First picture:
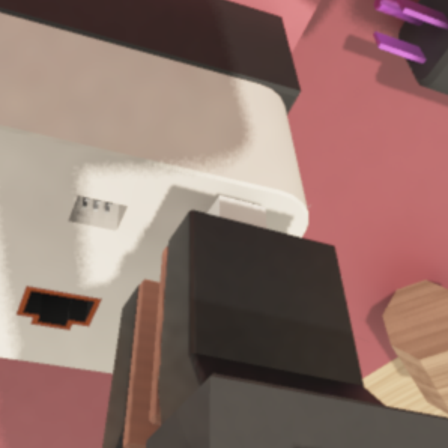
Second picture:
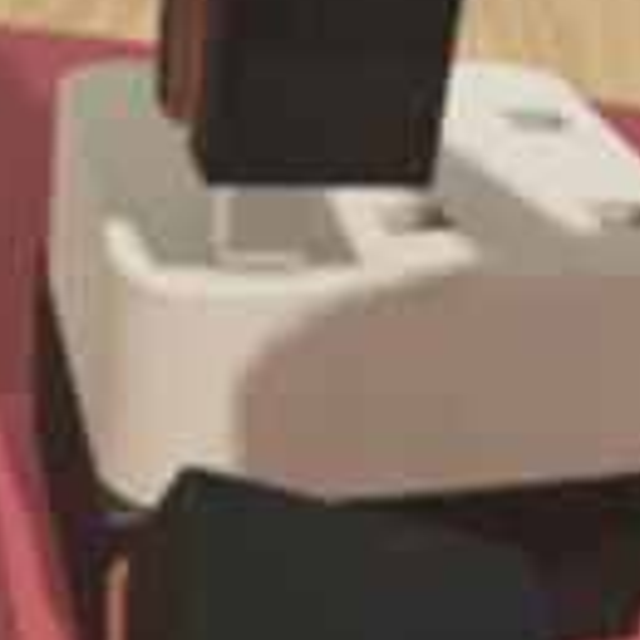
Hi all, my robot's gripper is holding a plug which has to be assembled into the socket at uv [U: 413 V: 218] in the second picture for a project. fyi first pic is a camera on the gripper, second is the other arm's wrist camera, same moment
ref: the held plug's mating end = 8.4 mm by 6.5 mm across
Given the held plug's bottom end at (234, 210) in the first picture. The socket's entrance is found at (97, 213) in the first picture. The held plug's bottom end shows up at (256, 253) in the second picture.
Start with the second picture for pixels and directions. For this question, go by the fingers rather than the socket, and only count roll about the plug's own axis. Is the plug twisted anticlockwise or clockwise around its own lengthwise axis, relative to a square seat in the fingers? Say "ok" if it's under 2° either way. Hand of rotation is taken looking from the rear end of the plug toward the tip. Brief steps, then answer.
Across its tip, its midline runs from (217, 253) to (293, 253)
Square in the fingers, that would run from (217, 253) to (293, 253)
So it's rolled about 0°
Final answer: ok
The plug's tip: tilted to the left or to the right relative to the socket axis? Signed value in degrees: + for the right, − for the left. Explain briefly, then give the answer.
Tip at (256, 253)
10 mm back along its center line: (264, 166)
If it were straight, that would be at (266, 171)
The difference has a component of 2.9 px to the left
At about 9.45 px/mm, that's 2.9 / 9.45 = 0.3 mm
Its rear end leans asin(0.3 / 10) = 2° that way, so its tip points to the right
Final answer: 2
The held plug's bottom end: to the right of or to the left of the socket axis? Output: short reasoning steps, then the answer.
Tip at (256, 253), socket at (413, 218)
Gap along the axis ≈ 1.1 mm
Pushed straight in, it lands at (254, 262)
Its miss has a component of 150.3 px to the left
Scale that way ≈ 8.84 px/mm
Offset = 150.3 / 8.84 = 17.0 mm
Final answer: left
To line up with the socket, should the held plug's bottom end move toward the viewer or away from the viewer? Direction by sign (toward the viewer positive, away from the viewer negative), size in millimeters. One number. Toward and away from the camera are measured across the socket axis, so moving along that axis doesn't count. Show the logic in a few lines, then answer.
The second picture: tip at (256, 253), socket at (413, 218)
The first picture: tip at (234, 210), socket at (97, 213)
Let g be the gap along the axis, d the offset away from the second picture's camera, and s the offset to the right in the second picture
s ≈ -17.0 mm
In the second picture it looks -6.7 mm out along the axis: 0.89 g + 0.45 d + 0.02 s = -6.7
In the first picture it looks 22.9 mm across the axis (right is positive): -0.53 d - 0.85 s = 22.9
Solving: g = 0.9 mm, d = -15.9 mm
Final answer: -15.9
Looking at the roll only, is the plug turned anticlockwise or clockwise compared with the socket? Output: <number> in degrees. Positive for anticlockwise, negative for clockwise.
-2
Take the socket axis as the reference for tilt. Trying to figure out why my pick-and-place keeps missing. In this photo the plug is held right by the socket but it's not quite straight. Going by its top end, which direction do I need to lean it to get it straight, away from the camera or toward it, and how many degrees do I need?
Toward the camera, 7°
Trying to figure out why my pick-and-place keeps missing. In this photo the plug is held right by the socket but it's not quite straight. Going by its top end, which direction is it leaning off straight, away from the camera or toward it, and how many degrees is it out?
Away from the camera, 7°
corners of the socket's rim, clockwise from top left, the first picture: (77, 195), (128, 205), (116, 231), (67, 221)
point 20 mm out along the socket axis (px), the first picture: (85, 320)
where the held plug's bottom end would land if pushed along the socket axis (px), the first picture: (234, 205)
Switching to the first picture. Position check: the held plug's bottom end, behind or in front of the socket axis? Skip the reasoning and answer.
in front
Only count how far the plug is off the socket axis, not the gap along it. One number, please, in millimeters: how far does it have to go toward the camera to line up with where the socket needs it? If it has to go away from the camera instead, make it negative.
-1.6 mm
